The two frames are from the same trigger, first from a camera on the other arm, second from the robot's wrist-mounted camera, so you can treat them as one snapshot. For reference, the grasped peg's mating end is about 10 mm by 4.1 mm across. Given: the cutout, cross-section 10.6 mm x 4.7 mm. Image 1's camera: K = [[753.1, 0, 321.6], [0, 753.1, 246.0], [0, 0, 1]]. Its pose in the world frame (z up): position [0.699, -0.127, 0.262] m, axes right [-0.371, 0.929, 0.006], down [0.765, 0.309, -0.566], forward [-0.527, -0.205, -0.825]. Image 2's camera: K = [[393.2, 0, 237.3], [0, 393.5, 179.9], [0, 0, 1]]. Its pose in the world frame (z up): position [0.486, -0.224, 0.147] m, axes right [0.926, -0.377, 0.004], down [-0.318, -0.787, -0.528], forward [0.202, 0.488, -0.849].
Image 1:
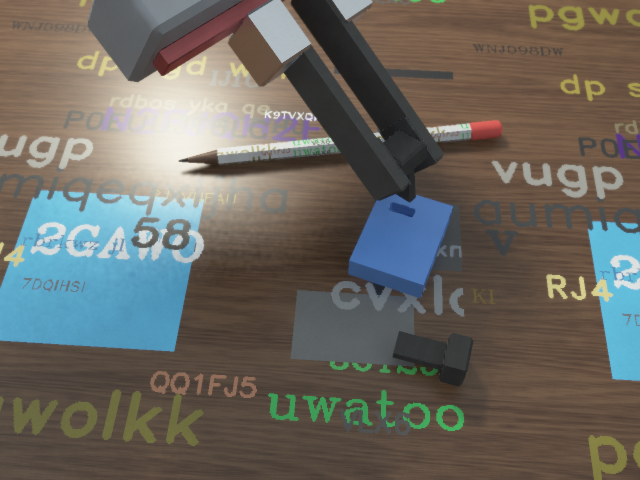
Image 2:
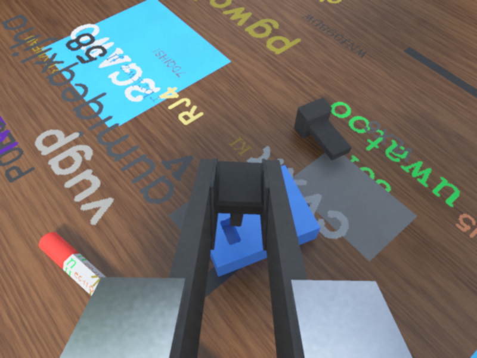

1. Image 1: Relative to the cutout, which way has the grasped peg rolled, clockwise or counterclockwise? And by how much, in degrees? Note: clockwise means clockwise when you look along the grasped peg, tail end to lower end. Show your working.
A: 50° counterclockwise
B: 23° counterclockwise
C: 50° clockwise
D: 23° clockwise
Across its lower end, its midline runs from [394, 188] to [413, 199]
Matched to the cutout, that would run from [392, 191] to [415, 196]
So it's rolled about 23° clockwise
Answer: D

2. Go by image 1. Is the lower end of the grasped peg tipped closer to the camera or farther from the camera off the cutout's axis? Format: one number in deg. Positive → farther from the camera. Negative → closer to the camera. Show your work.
Lower end at [403, 194]
20 mm back along its center line: [401, 159]
If it were straight, that would be at [408, 161]
The difference has a component of 1.6 px farther from the camera
At about 1.97 px/mm, that's 1.6 / 1.97 = 0.8 mm
Its tail end leans asin(0.8 / 20) = 2° that way, so its lower end points closer to the camera
Answer: -2

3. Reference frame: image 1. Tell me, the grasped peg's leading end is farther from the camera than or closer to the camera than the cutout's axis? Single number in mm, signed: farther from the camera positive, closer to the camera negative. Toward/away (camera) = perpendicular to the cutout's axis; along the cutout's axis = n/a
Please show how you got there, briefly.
Image 1: lower end at [403, 194], cutout at [402, 209]
Image 2: lower end at [235, 212], cutout at [230, 231]
Let g be the gap along the axis, d the offset away from image 1's camera, and s the offset to the right in image 1
s ≈ -0.3 mm
In image 1 it looks 6.1 mm out along the axis: 0.61 g + 0.79 d = 6.1
In image 2 it looks 6.3 mm out along the axis: 0.42 g - 0.47 d + 0.78 s = 6.3
Solving: g = 13.0 mm, d = -2.3 mm
Answer: -2.3
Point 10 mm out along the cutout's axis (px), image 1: [404, 194]
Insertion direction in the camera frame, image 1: [-0.01, 0.57, 0.82]
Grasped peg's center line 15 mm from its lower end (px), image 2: [238, 197]
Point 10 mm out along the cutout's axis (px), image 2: [230, 219]
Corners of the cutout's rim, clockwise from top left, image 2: [219, 221], [230, 217], [241, 240], [229, 245]
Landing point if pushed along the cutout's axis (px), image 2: [235, 228]
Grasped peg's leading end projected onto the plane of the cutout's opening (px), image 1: [400, 213]

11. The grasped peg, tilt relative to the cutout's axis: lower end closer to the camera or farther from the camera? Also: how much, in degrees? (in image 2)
8° farther
